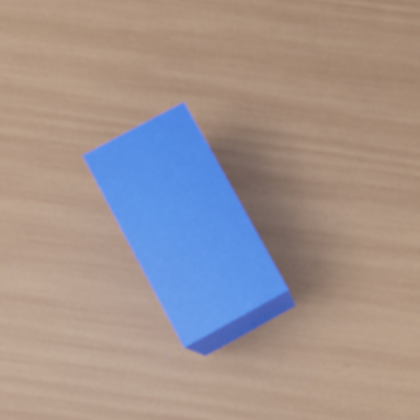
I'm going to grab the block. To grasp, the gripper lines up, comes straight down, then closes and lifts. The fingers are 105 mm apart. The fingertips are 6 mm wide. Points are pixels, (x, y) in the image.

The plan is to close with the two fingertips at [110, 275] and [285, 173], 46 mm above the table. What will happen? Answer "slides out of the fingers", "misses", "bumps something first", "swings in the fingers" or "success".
success
